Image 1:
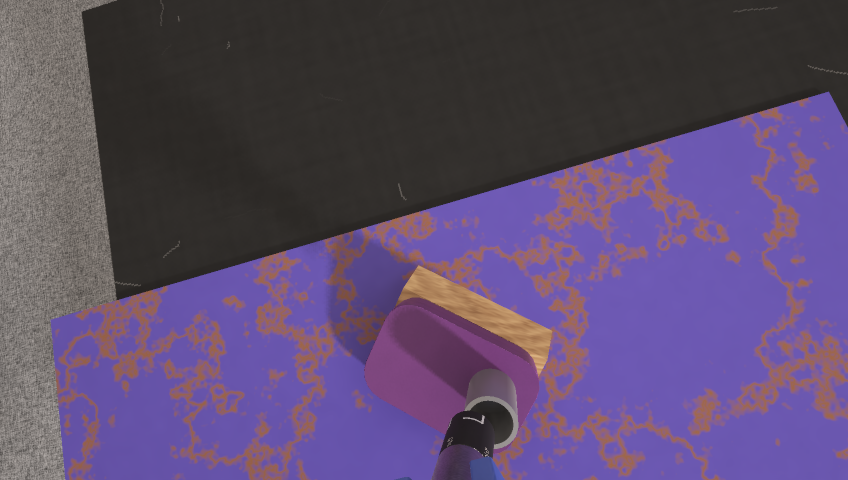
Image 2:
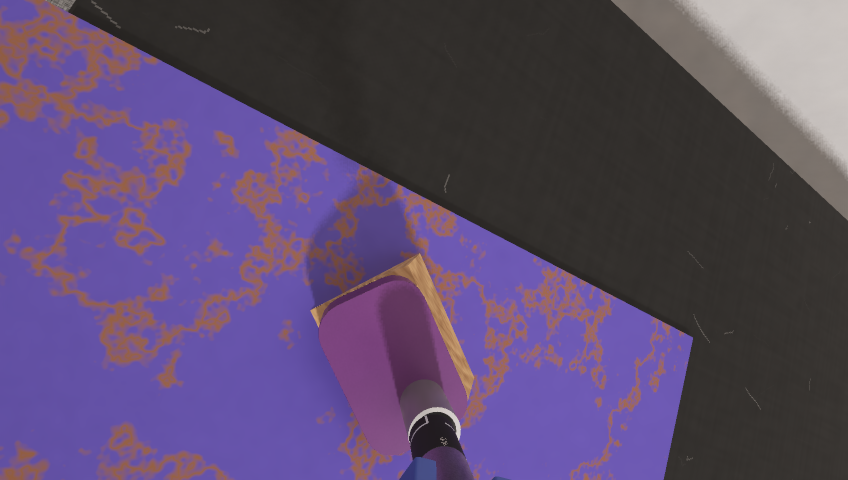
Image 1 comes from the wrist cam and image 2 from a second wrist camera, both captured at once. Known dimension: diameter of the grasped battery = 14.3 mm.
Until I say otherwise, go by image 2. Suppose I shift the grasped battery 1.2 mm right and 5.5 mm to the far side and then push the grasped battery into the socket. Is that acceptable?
Not yet. Tilt the grasped battery's rear end 2° right, pivoting on its leading end. Then make that move, and push it straight in.
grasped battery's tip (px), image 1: (471, 432)
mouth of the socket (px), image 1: (490, 422)
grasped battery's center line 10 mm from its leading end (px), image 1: (467, 452)
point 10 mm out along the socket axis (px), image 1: (489, 440)
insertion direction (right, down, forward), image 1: [0.21, -0.08, 0.98]
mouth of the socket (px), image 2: (434, 433)
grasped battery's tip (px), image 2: (431, 436)
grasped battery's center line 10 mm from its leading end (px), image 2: (437, 455)
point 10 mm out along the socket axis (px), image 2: (441, 451)
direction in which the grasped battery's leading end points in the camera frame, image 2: [-0.13, -0.05, 0.99]
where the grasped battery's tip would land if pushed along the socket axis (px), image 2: (426, 420)
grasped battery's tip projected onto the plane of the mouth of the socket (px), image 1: (473, 416)
